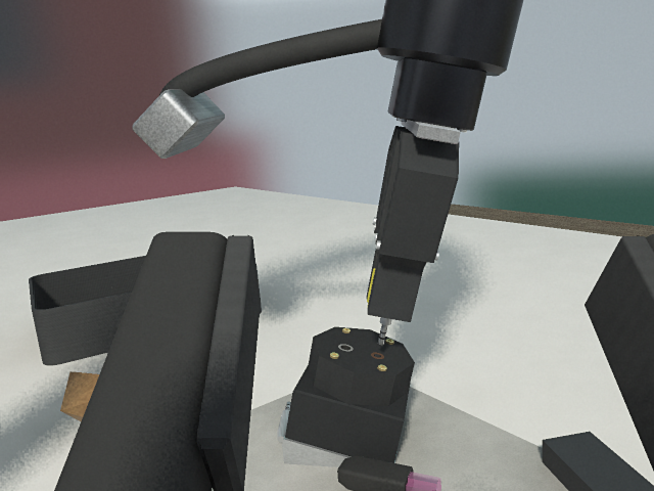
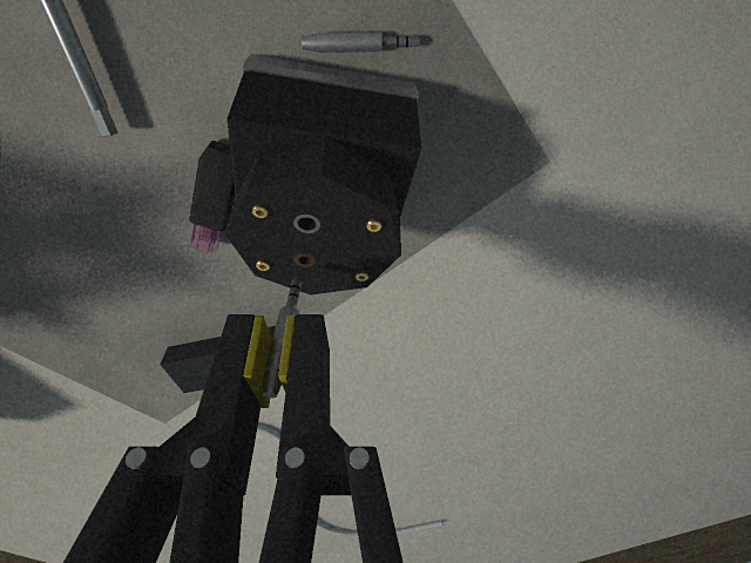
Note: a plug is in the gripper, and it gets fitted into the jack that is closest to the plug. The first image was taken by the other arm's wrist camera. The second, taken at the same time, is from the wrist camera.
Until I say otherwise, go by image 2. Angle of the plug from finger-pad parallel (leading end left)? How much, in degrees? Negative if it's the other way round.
-5
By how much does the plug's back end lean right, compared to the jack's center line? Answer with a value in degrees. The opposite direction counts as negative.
-5
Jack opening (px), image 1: [377, 355]
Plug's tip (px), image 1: [380, 344]
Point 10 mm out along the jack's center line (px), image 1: [381, 340]
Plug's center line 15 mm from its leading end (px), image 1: [385, 321]
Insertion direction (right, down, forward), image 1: [-0.17, 0.95, 0.27]
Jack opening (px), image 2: [304, 260]
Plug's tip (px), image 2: [297, 278]
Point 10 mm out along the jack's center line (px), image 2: [301, 282]
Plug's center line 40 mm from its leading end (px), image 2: [272, 385]
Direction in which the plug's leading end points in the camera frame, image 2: [0.08, -0.79, 0.60]
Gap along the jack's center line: 8.1 mm
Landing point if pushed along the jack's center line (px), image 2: [300, 260]
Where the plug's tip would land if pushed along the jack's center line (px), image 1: [377, 357]
